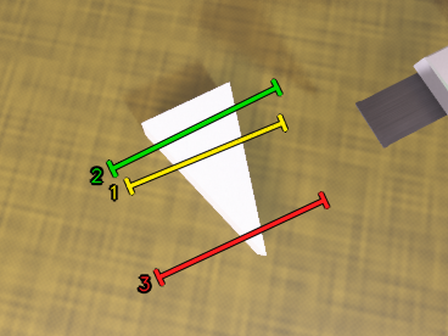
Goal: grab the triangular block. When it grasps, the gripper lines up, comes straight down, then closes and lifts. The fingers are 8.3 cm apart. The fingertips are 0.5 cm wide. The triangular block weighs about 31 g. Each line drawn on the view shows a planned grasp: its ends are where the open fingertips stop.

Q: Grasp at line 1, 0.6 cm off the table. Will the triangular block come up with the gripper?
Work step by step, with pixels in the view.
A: Open fingertips: [129, 186] and [282, 122]
Way in: clear.
The fingers overlap it by 1.2 cm from their tips.
Width at the pads: 3.3 cm
Once gripped, the pads press on it about 15° from head-on.
Weight: about 31 g
Center of mass: [209, 155], 0.2 cm horizontally from the middle of where it's gripped
The pads can hold that.
Answer: Yes.
